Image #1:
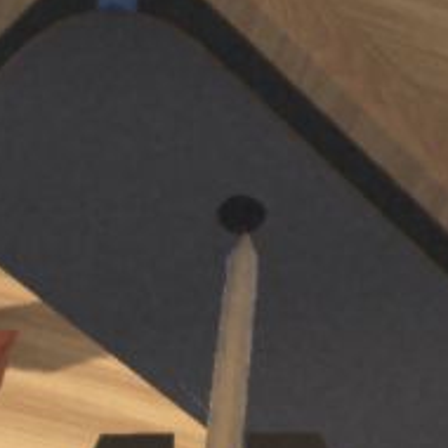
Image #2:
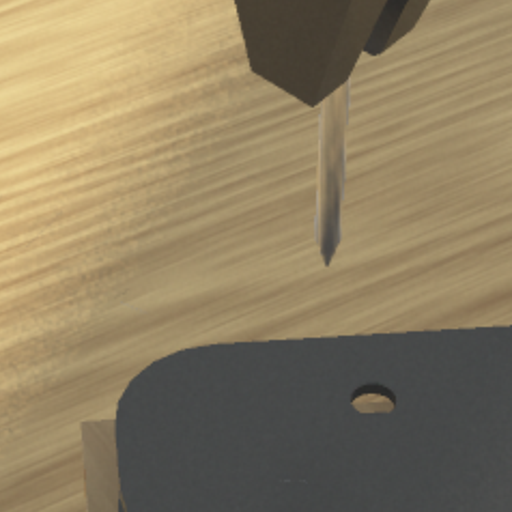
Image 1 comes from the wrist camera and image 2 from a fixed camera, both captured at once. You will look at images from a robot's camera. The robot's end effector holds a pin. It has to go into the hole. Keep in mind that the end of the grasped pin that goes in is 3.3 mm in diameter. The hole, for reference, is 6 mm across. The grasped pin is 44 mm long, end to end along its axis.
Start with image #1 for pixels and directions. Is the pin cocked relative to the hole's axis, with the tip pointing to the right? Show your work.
Tip at (246, 234)
30 mm back along its center line: (225, 423)
If it were straight, that would be at (253, 411)
The difference has a component of 28.6 px to the left
At about 10.89 px/mm, that's 28.6 / 10.89 = 2.6 mm
Its rear end leans asin(2.6 / 30) = 5° that way, so its tip points to the right
=> Yes
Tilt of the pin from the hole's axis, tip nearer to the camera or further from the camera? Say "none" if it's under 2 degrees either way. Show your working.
Tip at (246, 234)
30 mm back along its center line: (225, 423)
If it were straight, that would be at (253, 411)
The difference has a component of 11.5 px further from the camera
At about 8.37 px/mm, that's 11.5 / 8.37 = 1.4 mm
Its rear end leans asin(1.4 / 30) = 3° that way, so its tip points nearer to the camera
=> Nearer
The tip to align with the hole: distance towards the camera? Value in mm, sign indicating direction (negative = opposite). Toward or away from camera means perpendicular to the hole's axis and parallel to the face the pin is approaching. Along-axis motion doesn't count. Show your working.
Image #1: tip at (246, 234), hole at (241, 216)
Image #2: tip at (326, 265), hole at (373, 398)
Let g be the gap along the axis, d the offset away from image #1's camera, and s the offset to the right in image #1
s ≈ 0.5 mm
In image #1 it looks 2.1 mm out along the axis: 0.53 g + 0.85 d = 2.1
In image #2 it looks 16.2 mm out along the axis: 0.72 g - 0.34 d + 0.6 s = 16.2
Solving: g = 18.0 mm, d = -8.7 mm
=> -8.7
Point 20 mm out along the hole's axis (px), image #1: (245, 309)
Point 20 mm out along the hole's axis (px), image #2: (384, 282)
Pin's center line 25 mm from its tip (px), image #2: (334, 114)
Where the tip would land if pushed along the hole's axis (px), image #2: (320, 369)
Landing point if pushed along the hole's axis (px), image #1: (242, 155)
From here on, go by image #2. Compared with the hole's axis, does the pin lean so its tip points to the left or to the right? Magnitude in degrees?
0 degrees
